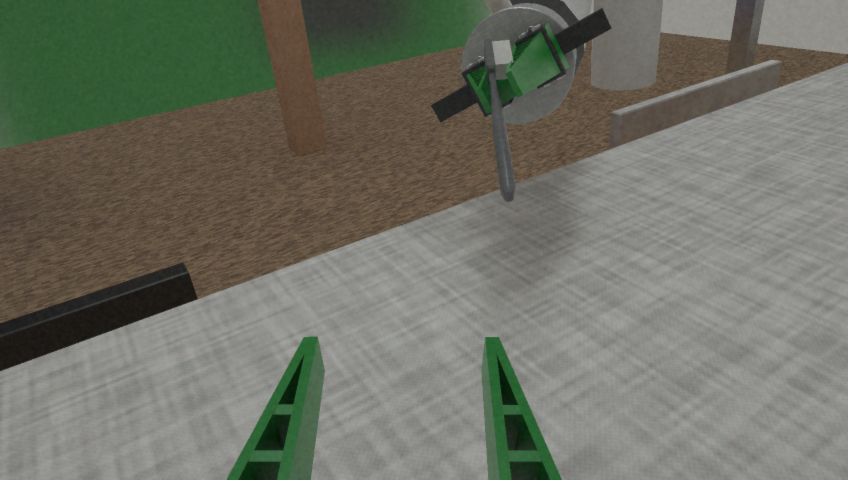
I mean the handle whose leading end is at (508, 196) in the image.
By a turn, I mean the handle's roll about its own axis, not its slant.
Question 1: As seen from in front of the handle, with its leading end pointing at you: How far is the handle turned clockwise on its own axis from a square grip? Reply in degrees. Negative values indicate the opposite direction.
28

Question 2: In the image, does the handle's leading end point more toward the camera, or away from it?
toward

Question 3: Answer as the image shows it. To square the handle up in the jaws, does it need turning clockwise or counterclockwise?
counterclockwise

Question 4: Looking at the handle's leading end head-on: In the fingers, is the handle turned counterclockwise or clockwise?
clockwise
